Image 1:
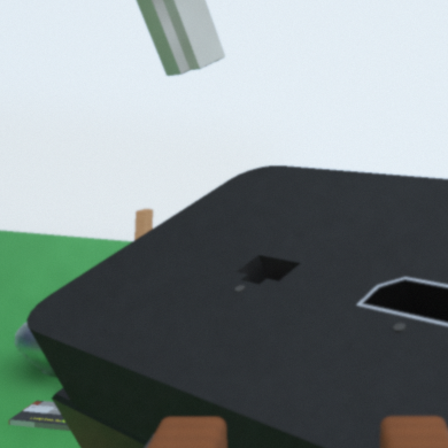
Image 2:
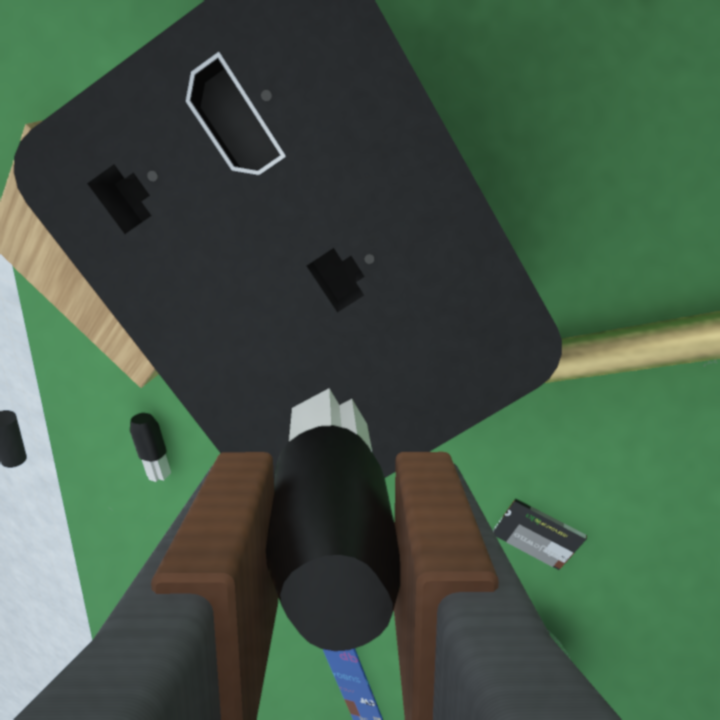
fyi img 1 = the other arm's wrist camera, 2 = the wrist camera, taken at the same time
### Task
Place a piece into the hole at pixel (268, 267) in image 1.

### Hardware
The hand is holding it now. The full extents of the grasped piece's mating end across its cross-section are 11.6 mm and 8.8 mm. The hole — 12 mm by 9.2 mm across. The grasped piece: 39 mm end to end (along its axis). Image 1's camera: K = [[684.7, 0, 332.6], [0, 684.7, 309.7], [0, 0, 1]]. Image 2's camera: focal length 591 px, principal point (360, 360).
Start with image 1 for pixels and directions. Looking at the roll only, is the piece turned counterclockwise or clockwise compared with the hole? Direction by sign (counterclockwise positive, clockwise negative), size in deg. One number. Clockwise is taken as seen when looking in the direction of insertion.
-4
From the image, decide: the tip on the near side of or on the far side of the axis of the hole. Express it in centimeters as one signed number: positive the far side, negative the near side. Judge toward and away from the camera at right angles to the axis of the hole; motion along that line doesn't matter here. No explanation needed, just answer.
1.78
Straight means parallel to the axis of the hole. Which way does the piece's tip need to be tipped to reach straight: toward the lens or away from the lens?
Away from the lens, by 3°.
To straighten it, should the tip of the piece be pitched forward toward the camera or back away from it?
The tip should be pitched back away from the camera.
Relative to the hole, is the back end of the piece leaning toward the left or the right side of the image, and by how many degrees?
Toward the left side, 3 degrees
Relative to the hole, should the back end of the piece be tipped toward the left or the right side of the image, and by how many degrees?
Toward the right side, 3 degrees
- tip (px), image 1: (195, 65)
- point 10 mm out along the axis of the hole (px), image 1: (254, 224)
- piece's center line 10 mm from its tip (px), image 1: (175, 12)
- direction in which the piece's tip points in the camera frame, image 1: [0.28, 0.82, 0.50]
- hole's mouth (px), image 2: (335, 280)
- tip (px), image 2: (328, 426)
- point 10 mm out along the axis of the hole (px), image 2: (334, 288)
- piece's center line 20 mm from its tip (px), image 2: (332, 495)
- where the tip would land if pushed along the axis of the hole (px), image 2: (333, 361)
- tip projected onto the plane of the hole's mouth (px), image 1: (251, 234)
